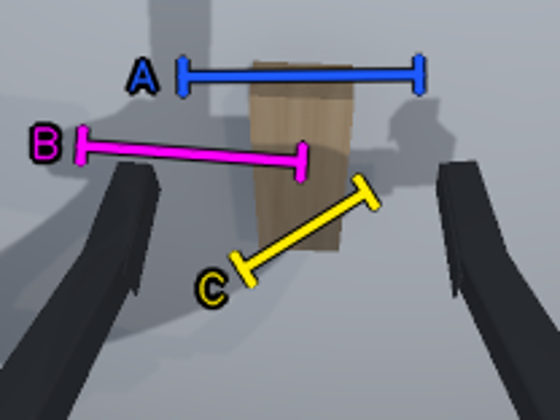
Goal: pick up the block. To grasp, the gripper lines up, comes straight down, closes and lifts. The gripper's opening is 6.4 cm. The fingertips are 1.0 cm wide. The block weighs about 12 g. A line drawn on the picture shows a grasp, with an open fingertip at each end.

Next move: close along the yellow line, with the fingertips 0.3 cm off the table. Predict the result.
A finger catches its edge, and pushes it aside.
